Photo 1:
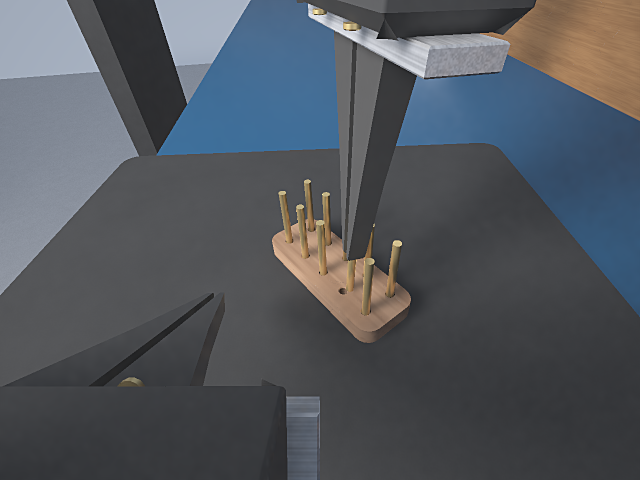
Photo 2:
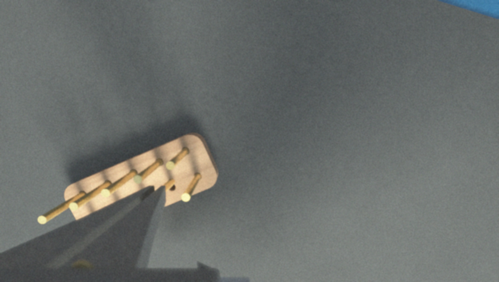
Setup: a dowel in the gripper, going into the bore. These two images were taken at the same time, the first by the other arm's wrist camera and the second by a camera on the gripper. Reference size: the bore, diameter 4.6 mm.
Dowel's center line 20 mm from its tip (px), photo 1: (351, 263)
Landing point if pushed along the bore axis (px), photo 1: (349, 289)
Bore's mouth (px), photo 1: (343, 290)
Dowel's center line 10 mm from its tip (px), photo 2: (167, 185)
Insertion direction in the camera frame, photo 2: [-0.02, -0.16, 0.99]
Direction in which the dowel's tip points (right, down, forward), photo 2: [0.01, -0.11, 0.99]
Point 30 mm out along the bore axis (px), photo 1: (343, 252)
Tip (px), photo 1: (349, 288)
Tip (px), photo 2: (171, 181)
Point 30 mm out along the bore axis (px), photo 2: (158, 204)
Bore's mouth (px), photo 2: (171, 187)
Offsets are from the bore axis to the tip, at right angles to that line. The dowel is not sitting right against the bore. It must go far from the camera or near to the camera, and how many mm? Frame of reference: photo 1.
Near to the camera, by 1.1 mm.
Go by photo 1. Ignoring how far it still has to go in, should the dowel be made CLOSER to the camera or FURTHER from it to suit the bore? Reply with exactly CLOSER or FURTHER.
CLOSER
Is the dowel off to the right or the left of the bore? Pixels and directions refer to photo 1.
It's off to the right.
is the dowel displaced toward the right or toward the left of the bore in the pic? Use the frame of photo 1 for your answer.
toward the right
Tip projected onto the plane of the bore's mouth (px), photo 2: (171, 181)
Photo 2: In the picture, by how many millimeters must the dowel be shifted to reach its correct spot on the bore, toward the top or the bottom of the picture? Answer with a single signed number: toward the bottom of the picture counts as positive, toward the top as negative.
+3.8 mm
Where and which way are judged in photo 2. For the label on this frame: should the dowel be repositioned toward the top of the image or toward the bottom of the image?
Bottom
